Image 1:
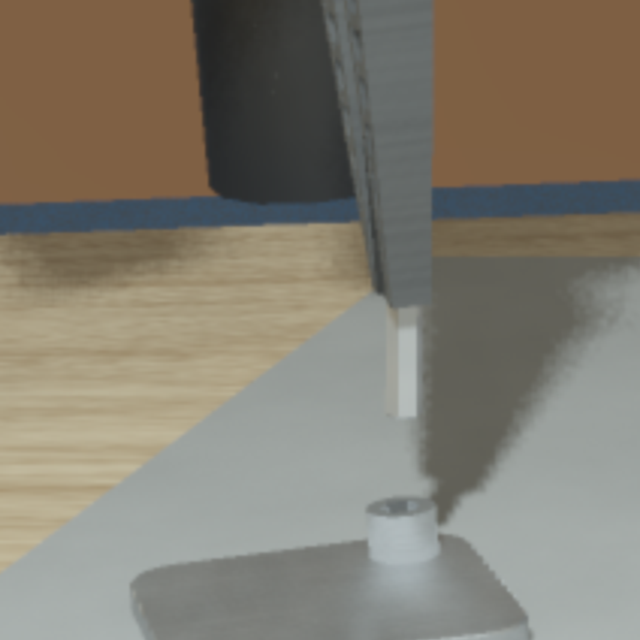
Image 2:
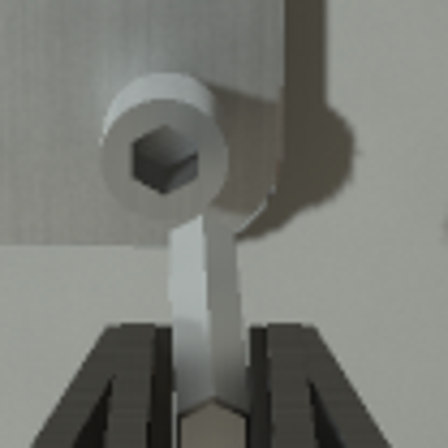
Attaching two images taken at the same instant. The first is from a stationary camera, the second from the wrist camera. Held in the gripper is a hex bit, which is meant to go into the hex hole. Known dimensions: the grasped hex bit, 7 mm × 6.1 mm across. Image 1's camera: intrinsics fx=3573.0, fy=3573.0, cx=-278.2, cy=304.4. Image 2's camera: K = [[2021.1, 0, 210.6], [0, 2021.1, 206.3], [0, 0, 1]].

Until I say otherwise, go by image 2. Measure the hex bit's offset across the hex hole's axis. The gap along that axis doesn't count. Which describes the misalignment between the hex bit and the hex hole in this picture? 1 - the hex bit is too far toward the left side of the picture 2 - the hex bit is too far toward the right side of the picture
2
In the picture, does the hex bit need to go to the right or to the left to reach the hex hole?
It needs to go to the left.
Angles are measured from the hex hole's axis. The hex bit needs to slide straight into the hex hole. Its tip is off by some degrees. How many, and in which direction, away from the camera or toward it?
6 degrees, toward the camera.
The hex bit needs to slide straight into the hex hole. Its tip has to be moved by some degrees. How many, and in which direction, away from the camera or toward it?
6 degrees, away from the camera.
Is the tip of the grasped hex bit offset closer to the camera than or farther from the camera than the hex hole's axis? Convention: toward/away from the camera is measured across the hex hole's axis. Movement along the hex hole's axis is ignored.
Farther
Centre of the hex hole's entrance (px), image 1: (400, 506)
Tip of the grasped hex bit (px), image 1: (403, 415)
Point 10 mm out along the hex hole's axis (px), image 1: (396, 456)
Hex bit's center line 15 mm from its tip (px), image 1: (404, 338)
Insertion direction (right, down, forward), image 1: [0.12, 0.97, 0.22]
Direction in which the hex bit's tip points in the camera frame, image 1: [0.03, 0.98, 0.19]
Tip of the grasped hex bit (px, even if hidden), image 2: (202, 246)
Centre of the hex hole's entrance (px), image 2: (164, 160)
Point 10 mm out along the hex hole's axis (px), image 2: (162, 193)
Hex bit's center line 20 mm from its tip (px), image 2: (208, 352)
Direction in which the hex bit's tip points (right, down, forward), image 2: [-0.03, -0.43, 0.90]
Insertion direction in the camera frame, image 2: [0.00, -0.34, 0.94]
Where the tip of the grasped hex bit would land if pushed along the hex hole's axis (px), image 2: (202, 187)
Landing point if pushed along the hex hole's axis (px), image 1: (410, 499)
